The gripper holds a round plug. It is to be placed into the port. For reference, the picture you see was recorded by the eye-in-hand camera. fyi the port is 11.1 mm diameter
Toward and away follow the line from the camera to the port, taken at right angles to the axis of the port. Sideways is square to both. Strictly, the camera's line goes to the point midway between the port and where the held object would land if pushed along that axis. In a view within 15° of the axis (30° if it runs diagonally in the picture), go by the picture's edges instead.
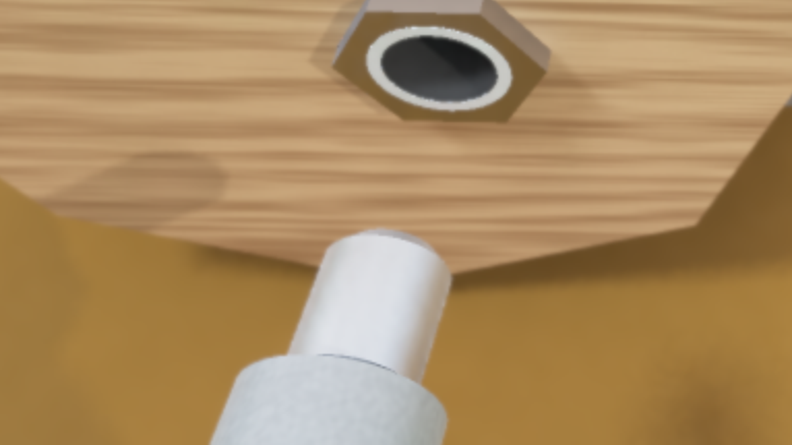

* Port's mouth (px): [439, 69]
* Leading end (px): [394, 253]
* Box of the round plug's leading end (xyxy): [350, 229, 437, 276]
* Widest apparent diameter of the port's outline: 118 px
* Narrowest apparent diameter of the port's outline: 65 px
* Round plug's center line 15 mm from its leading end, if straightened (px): [351, 422]
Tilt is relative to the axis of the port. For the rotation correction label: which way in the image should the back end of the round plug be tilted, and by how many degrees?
Right, 4°
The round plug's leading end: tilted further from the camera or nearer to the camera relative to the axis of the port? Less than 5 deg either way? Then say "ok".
ok
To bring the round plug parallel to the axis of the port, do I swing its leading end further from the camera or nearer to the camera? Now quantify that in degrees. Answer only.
Nearer, 2 deg
